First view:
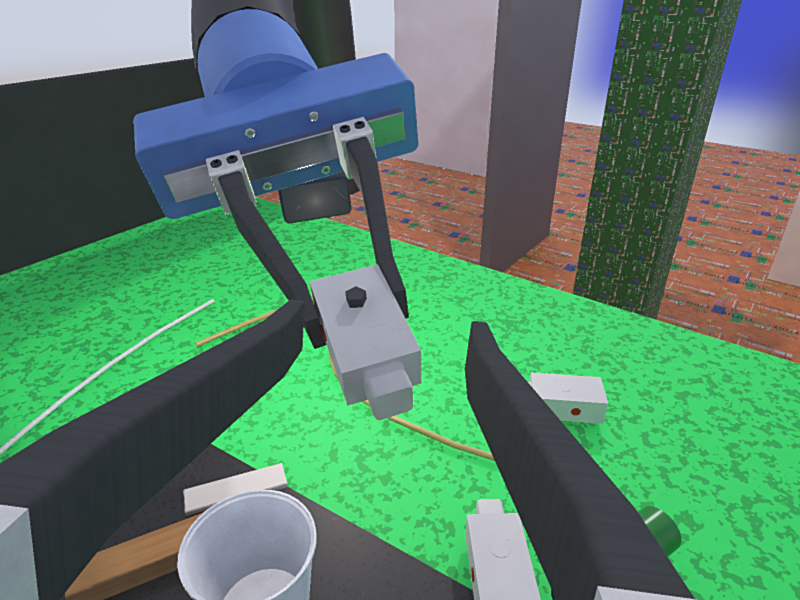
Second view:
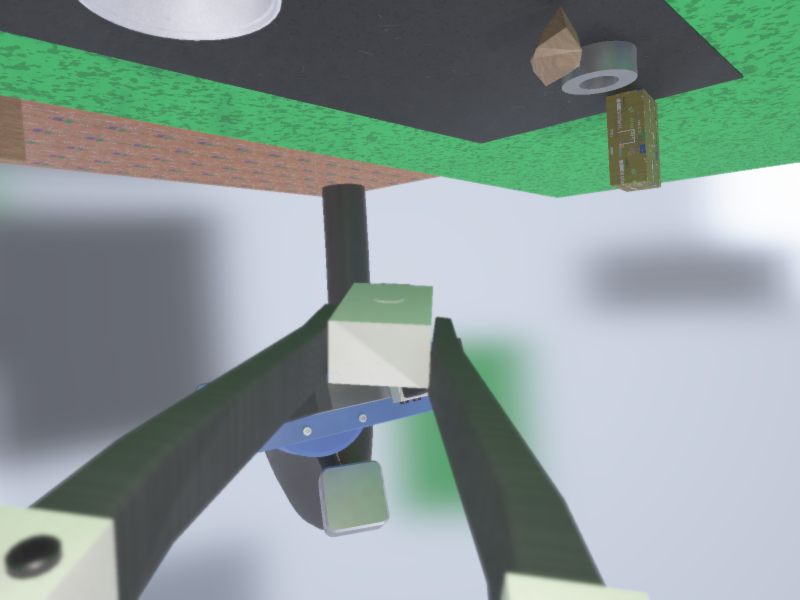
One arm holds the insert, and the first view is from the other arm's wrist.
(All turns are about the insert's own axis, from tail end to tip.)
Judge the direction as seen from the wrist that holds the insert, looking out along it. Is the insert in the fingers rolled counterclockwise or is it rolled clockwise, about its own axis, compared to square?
counterclockwise
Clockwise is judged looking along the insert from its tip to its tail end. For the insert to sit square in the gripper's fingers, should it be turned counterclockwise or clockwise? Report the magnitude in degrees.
counterclockwise, 4.1°
